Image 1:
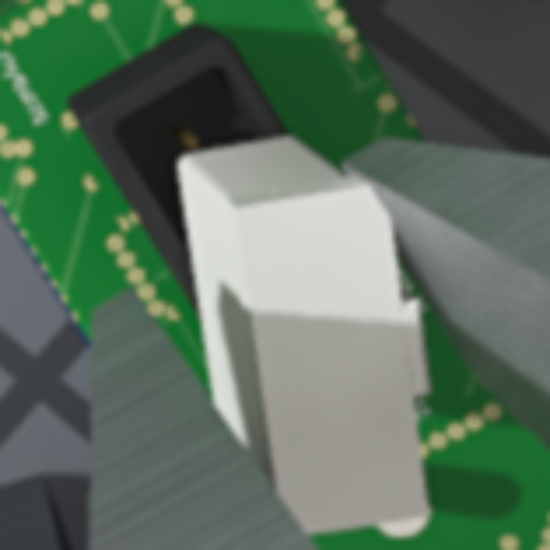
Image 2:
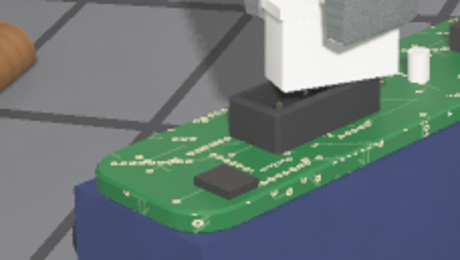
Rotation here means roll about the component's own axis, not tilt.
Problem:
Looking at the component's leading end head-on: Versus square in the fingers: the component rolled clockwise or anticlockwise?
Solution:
anticlockwise
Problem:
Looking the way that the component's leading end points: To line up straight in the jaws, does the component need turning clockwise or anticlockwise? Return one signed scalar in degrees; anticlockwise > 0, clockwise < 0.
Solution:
+22.6
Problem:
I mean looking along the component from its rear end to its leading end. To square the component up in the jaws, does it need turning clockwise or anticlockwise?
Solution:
anticlockwise
